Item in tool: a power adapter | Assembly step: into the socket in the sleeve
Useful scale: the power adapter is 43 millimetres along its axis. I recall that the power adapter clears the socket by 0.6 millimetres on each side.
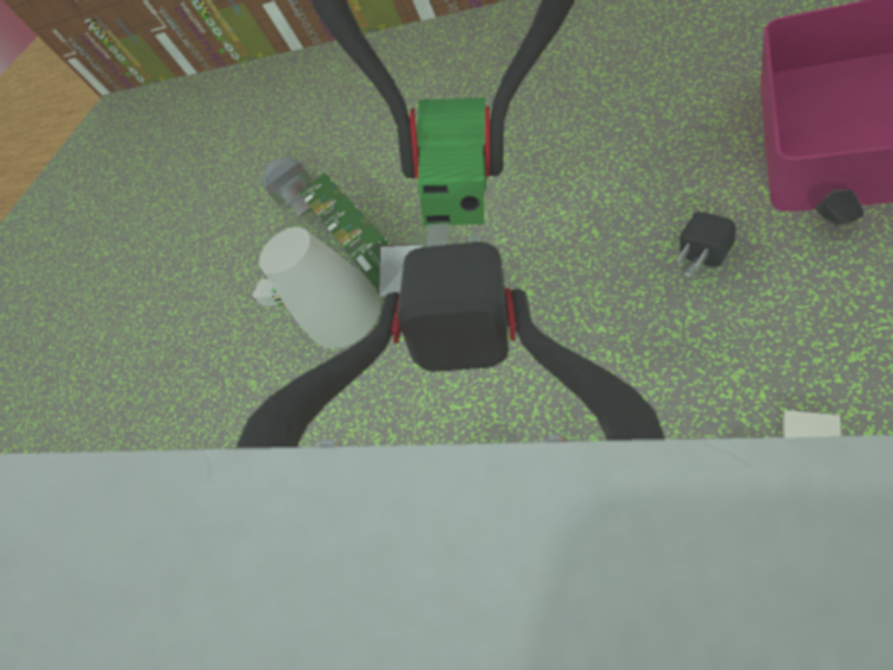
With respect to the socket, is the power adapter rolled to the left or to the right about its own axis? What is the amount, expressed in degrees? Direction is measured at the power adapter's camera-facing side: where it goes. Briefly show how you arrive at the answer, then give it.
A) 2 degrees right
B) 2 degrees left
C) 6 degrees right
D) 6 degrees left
Across its tip, its midline runs from (432, 241) to (482, 236)
Matched to the socket, that would run from (432, 239) to (483, 238)
So it's rolled about 6° to the left
=> D
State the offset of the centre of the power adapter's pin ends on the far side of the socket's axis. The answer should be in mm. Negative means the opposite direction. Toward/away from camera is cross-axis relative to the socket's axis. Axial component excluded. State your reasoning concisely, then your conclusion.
Tip at (457, 239), socket at (452, 204)
Gap along the axis ≈ 13.8 mm
Pushed straight in, it lands at (457, 210)
Its miss has a component of 5.7 px further from the camera
Scale that way ≈ 2.32 px/mm
Offset = 5.7 / 2.32 = 2.5 mm
=> +2.5
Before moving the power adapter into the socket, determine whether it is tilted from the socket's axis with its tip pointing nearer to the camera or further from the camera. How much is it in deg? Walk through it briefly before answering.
Tip at (457, 239)
30 mm back along its center line: (455, 309)
If it were straight, that would be at (457, 312)
The difference has a component of 3.2 px nearer to the camera
At about 2.17 px/mm, that's 3.2 / 2.17 = 1.5 mm
Its rear end leans asin(1.5 / 30) = 3° that way, so its tip points further from the camera
=> 3 degrees further
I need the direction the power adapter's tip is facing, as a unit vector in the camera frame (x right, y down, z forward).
[0.01, -0.77, 0.63]
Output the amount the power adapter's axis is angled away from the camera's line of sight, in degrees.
41
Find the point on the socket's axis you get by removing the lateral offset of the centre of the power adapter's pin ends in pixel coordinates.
(451, 233)
